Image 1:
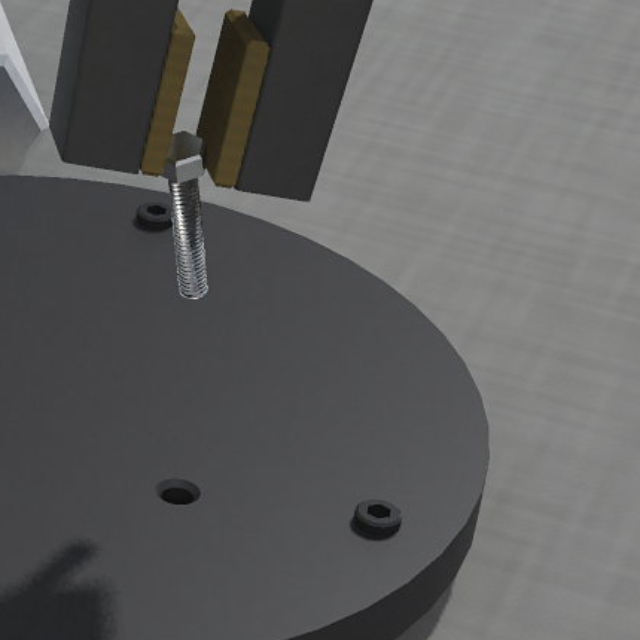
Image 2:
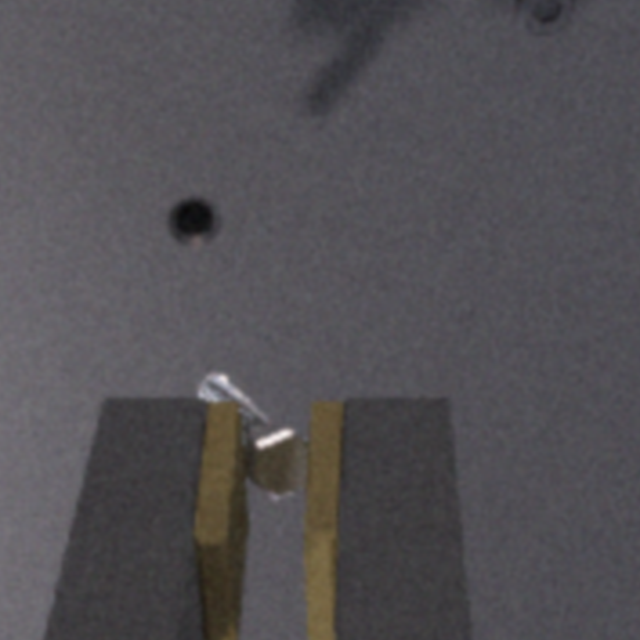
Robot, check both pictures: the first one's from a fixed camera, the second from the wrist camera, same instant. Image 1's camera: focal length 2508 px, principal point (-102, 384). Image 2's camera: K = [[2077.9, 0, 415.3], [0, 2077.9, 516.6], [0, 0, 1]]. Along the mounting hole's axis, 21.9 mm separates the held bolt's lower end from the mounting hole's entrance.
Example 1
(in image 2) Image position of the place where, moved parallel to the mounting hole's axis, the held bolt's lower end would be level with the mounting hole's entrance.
(196, 271)
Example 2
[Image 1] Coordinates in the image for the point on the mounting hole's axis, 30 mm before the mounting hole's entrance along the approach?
(205, 244)
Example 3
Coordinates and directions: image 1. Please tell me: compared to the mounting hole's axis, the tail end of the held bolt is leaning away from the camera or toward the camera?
Toward
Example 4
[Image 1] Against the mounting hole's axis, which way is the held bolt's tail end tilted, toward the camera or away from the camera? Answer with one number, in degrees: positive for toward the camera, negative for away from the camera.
13
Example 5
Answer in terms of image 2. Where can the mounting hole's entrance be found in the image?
(194, 222)
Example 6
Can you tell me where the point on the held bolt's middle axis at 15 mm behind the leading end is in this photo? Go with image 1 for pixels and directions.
(183, 179)
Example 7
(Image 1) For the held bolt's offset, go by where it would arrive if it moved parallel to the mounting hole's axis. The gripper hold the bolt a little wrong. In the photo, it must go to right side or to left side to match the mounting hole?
Right side
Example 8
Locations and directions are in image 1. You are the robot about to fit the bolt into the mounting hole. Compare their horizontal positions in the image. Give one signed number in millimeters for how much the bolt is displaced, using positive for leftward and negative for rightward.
+0.7 mm
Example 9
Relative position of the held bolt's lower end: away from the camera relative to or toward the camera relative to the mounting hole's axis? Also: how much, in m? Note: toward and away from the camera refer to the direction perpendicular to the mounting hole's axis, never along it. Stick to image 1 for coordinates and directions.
Away, 0.0047 m
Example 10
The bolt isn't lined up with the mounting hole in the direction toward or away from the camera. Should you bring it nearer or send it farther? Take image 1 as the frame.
Nearer
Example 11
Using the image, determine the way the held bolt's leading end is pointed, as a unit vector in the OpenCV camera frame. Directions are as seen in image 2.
[-0.34, -0.33, 0.88]
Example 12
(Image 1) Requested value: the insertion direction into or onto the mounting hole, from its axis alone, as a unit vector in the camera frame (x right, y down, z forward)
[-0.03, 0.84, 0.54]
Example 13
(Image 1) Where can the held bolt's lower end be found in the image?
(193, 290)
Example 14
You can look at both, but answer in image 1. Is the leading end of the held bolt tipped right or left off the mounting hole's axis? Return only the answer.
Right
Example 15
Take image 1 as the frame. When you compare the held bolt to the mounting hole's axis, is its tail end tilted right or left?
Left
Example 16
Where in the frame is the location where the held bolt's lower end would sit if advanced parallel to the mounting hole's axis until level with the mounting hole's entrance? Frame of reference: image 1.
(174, 466)
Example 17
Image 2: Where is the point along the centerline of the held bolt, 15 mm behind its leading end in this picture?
(267, 448)
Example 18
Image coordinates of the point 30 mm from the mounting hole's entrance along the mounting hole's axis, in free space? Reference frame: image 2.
(223, 388)
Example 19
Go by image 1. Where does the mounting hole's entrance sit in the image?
(177, 491)
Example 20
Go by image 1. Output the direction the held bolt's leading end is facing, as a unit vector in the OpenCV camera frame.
[0.15, 0.70, 0.69]
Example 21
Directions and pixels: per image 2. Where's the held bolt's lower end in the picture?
(215, 390)
